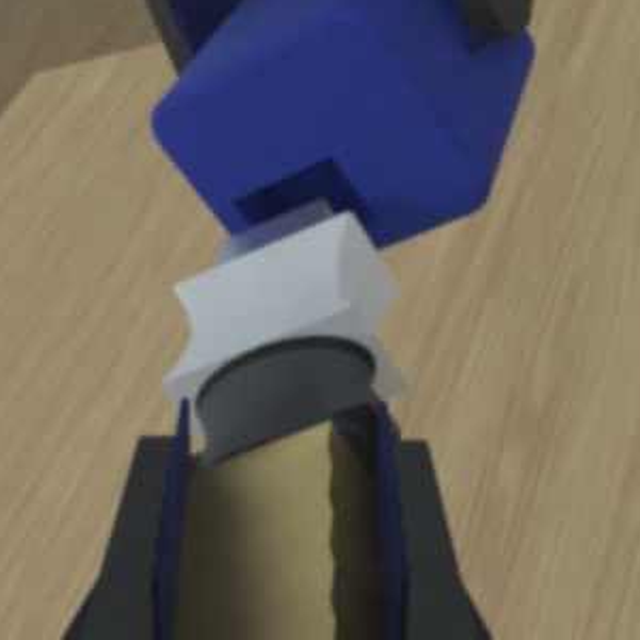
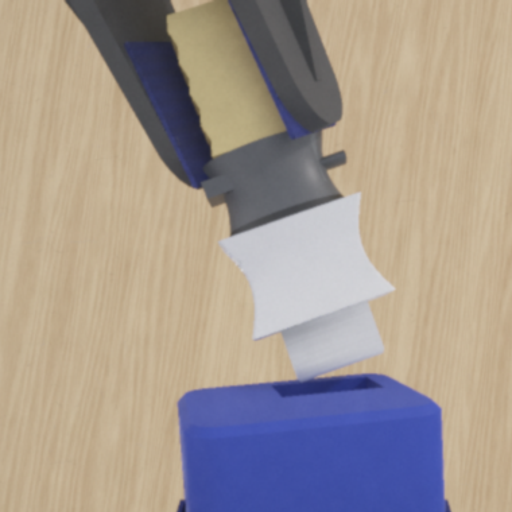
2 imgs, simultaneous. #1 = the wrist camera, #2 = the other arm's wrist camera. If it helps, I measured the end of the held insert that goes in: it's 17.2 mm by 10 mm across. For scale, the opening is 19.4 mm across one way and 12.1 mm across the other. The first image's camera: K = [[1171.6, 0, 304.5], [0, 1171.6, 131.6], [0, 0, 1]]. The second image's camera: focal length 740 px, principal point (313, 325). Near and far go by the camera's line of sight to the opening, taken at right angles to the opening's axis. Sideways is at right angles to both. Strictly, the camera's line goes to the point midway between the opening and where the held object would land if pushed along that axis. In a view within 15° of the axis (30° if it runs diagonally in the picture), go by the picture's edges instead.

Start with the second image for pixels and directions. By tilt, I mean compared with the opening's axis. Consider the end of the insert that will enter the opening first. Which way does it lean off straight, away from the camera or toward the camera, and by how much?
Toward the camera, 7°
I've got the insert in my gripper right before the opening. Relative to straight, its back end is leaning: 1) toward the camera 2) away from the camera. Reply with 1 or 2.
2
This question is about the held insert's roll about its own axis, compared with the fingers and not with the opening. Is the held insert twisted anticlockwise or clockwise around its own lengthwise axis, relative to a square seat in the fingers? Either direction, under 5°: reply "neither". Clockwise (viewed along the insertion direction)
Anticlockwise
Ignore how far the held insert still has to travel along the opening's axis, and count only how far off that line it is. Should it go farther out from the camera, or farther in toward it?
Farther in toward the camera, 3 mm.
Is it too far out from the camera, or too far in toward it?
Too far out from the camera, 3 mm.
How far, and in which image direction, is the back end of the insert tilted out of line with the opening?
17° to the left
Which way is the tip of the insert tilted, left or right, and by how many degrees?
Right, 17 degrees
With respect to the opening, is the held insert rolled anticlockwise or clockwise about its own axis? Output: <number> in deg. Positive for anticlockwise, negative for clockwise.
-9
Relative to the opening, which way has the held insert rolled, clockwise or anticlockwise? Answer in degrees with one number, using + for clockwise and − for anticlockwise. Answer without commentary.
9
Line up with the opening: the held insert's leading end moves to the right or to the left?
Left
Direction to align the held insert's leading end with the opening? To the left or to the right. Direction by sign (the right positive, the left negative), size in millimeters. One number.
-3
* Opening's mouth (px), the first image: (303, 210)
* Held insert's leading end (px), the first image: (287, 242)
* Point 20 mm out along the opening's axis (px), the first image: (256, 296)
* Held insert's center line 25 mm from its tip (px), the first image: (285, 362)
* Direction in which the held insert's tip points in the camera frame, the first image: [0.00, -0.54, 0.84]
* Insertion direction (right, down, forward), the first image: [0.31, -0.52, 0.80]
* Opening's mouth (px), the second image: (326, 386)
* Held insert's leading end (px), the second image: (340, 367)
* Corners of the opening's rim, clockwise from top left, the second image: (271, 385), (366, 376), (385, 387), (282, 397)
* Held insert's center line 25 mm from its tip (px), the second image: (297, 245)
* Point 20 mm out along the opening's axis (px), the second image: (321, 281)
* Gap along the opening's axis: 3 mm
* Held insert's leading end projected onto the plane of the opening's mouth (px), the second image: (341, 382)
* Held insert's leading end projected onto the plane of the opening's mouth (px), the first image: (294, 230)
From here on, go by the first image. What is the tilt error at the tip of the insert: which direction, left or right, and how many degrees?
Left, 17°
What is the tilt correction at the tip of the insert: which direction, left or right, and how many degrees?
Right, 17°
